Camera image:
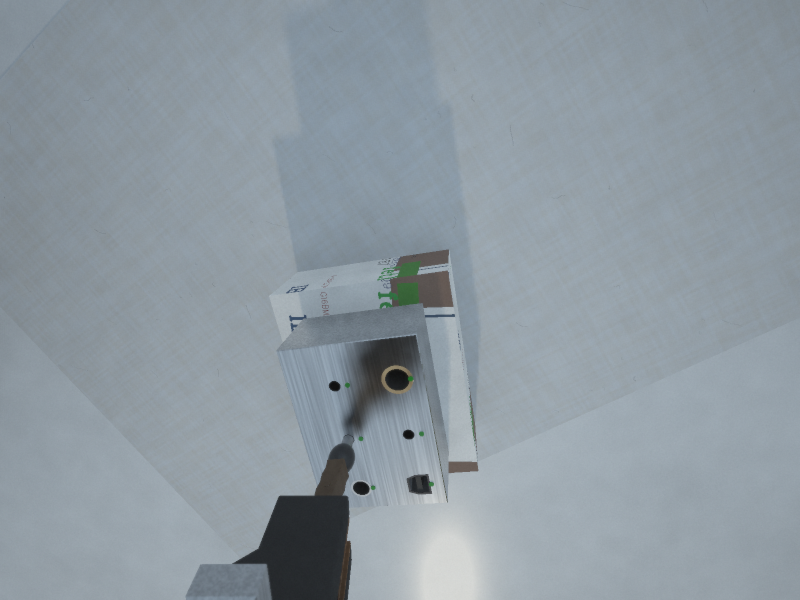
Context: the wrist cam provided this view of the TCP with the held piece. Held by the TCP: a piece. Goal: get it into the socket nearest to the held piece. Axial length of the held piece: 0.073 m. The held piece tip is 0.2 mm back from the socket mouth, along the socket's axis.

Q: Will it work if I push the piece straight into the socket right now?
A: Yes. It's lined up and straight, so guide it straight in.
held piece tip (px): [348, 439]
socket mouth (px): [348, 439]
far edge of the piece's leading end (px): [346, 443]
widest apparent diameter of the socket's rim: 12 px
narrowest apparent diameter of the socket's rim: 9 px
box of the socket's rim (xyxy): [342, 434, 354, 444]
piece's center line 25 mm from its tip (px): [332, 485]
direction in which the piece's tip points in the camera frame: [0.12, -0.34, 0.93]
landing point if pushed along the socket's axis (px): [348, 439]
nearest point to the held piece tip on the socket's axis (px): [348, 439]
